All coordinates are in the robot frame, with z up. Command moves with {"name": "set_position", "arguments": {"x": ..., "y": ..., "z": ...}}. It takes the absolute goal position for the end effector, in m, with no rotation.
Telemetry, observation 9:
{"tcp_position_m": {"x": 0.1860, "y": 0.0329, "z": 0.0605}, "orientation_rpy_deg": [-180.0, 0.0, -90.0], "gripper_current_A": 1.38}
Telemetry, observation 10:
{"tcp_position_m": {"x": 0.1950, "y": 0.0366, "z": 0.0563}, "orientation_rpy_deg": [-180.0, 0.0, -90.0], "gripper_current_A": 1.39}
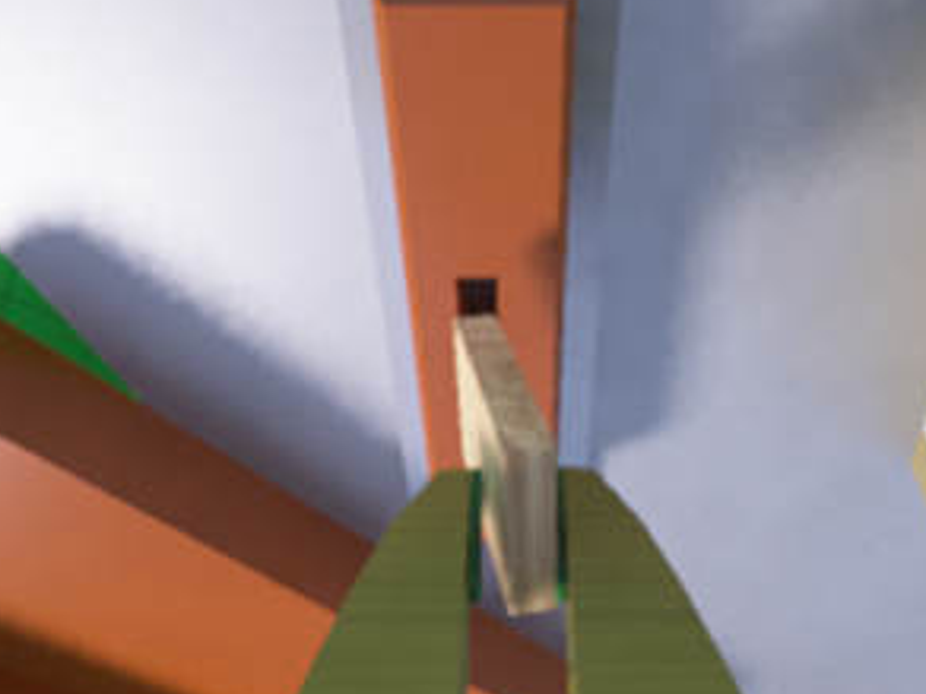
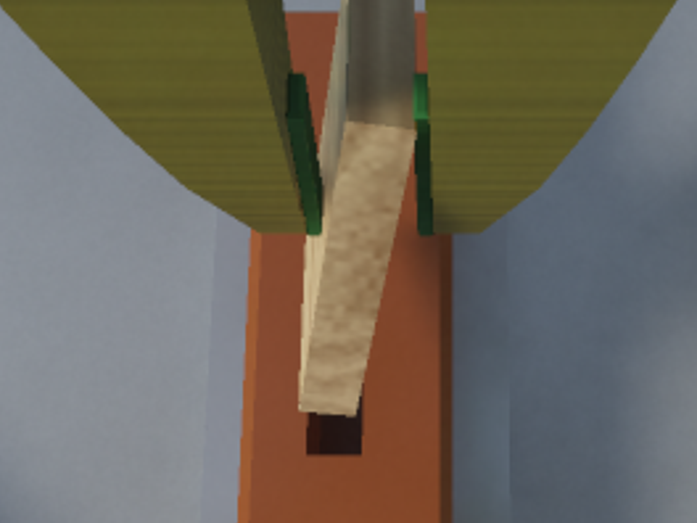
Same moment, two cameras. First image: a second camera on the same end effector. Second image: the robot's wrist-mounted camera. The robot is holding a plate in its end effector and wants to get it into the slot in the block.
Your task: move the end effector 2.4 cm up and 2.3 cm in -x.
{"name": "set_position", "arguments": {"x": 0.1720, "y": 0.0366, "z": 0.0803}}
